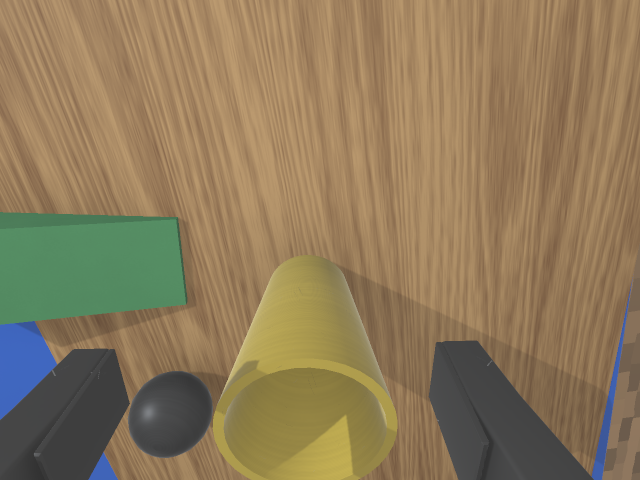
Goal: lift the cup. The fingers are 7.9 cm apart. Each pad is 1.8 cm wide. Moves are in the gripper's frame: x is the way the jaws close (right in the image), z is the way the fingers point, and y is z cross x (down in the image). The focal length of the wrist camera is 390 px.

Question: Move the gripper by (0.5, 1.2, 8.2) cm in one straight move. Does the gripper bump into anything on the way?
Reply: No.

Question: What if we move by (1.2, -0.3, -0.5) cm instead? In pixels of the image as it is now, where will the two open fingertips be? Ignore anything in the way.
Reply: (163, 379) and (489, 372)

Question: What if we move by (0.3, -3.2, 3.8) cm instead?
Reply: (163, 208) and (416, 203)

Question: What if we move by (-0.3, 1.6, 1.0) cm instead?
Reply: (139, 393) and (406, 387)

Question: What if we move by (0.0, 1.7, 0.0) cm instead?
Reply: (136, 425) and (425, 418)

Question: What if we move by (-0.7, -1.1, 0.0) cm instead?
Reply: (83, 342) and (407, 335)

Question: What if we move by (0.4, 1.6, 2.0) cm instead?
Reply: (175, 369) and (422, 364)

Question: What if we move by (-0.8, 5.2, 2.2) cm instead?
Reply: (157, 445) and (376, 440)

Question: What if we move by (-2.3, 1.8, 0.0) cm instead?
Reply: (53, 428) and (342, 421)
